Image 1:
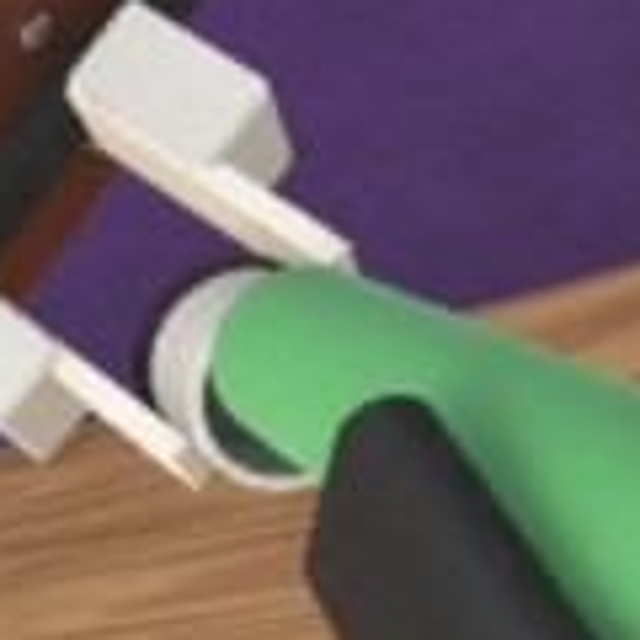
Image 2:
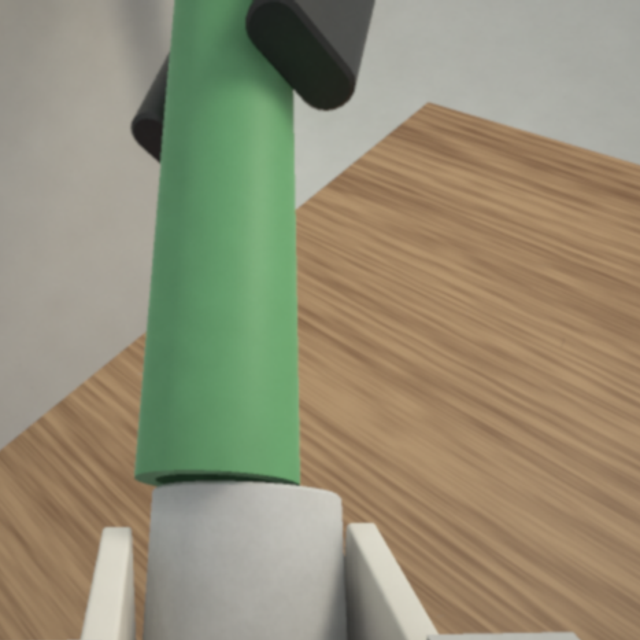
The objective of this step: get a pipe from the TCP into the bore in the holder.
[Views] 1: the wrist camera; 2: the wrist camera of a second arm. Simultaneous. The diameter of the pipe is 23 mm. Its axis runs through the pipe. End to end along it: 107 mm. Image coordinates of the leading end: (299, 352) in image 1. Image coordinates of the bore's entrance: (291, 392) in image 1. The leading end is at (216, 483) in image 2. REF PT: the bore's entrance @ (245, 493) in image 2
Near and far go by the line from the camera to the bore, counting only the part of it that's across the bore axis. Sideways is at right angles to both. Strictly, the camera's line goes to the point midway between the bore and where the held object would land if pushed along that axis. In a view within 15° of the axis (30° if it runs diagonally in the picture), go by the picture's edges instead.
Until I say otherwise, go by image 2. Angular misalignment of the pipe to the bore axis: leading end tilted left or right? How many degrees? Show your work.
Leading end at (216, 483)
50 mm back along its center line: (226, 184)
If it were straight, that would be at (225, 182)
The difference has a component of 1.0 px right
At about 5.9 px/mm, that's 1.0 / 5.9 = 0.2 mm
Its tail end leans asin(0.2 / 50) = 0° that way
Answer: 0°
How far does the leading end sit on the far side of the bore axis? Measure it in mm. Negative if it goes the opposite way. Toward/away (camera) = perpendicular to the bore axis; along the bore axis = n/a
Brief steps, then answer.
Image 2: leading end at (216, 483), bore at (245, 493)
Image 1: leading end at (299, 352), bore at (291, 392)
Let g be the gap along the axis, d the offset away from image 2's camera, and s the offset to the right in image 2
s ≈ -4.1 mm
In image 2 it looks 1.2 mm out along the axis: 0.99 g - 0.11 d = 1.2
In image 1 it looks -2.1 mm out along the axis: 0.38 g + 0.9 d - 0.19 s = -2.1
Solving: g = 0.8 mm, d = -3.5 mm
Answer: -3.5
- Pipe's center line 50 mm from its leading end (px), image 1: (470, 447)
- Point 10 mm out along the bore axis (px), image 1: (318, 408)
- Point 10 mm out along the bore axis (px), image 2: (246, 425)
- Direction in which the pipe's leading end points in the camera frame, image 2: [-0.06, 0.93, -0.36]
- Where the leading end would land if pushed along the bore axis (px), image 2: (216, 489)
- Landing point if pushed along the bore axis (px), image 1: (297, 351)
